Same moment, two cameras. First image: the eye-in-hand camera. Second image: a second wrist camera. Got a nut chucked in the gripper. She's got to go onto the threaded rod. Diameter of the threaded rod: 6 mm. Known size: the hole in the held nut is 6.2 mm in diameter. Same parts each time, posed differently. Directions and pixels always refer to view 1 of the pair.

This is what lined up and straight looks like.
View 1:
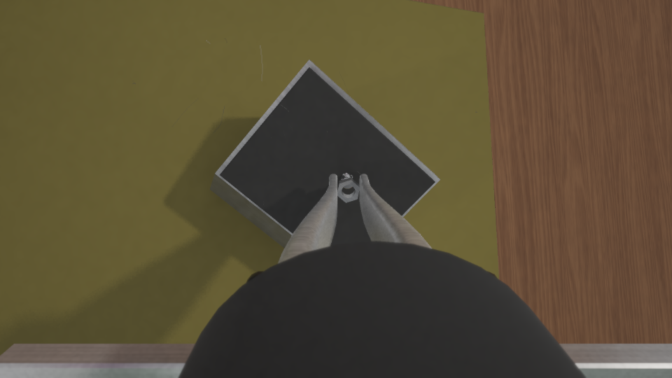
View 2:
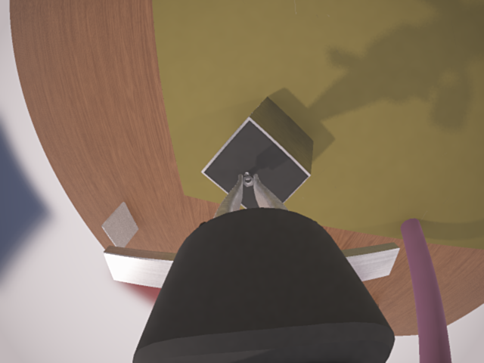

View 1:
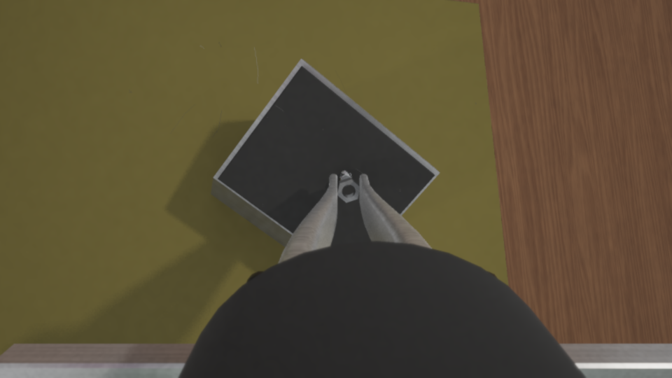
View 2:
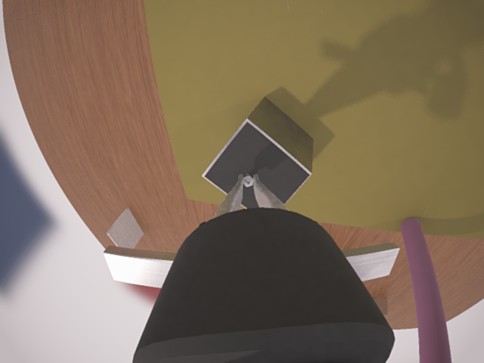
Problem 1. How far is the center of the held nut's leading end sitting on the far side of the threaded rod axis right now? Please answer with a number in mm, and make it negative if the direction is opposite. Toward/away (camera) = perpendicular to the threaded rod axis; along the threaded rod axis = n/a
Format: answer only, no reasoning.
2
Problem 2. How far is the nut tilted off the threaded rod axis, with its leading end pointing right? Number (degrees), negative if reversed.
-3
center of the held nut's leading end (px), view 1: (347, 188)
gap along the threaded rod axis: 7 mm

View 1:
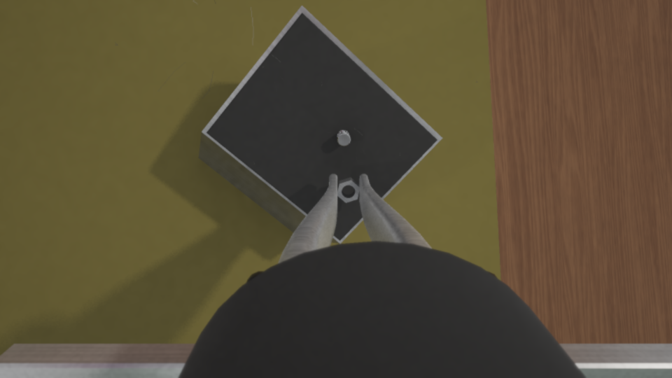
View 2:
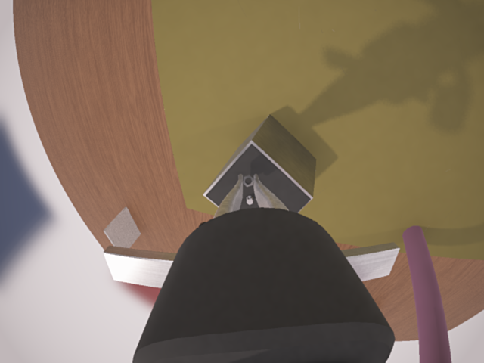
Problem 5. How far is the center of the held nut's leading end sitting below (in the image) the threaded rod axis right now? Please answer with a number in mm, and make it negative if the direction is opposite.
23
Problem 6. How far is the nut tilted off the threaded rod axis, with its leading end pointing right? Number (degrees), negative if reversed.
0
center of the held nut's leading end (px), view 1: (347, 188)
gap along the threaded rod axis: 1 mm
